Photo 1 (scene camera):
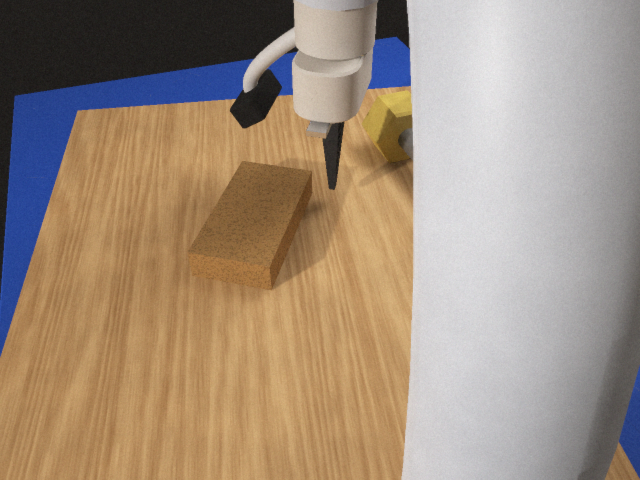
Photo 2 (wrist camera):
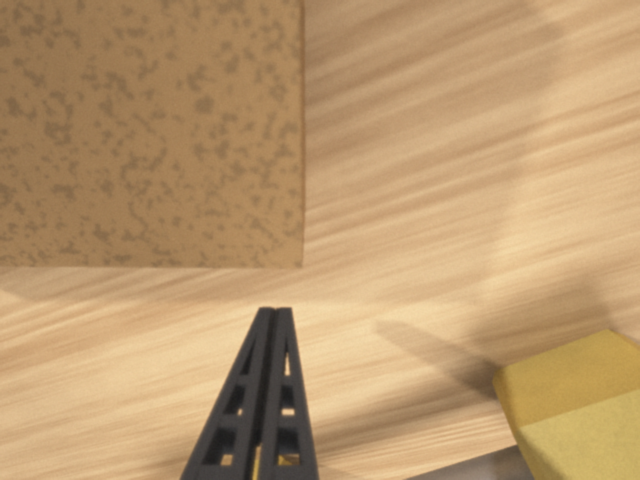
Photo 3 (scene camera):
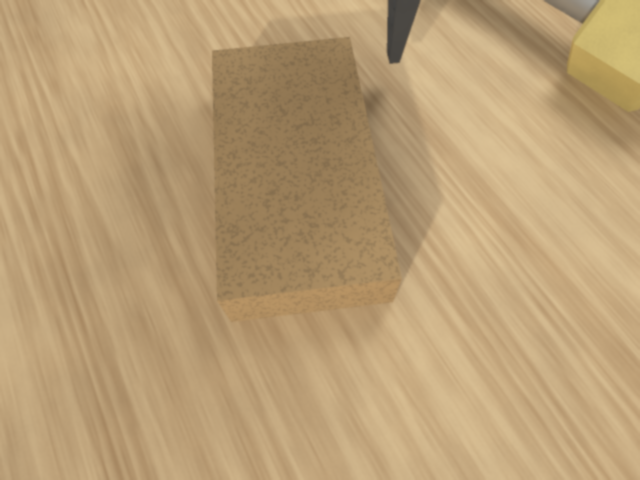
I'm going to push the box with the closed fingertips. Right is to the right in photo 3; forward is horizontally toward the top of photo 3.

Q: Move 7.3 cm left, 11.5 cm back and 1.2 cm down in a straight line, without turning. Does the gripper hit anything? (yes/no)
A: yes
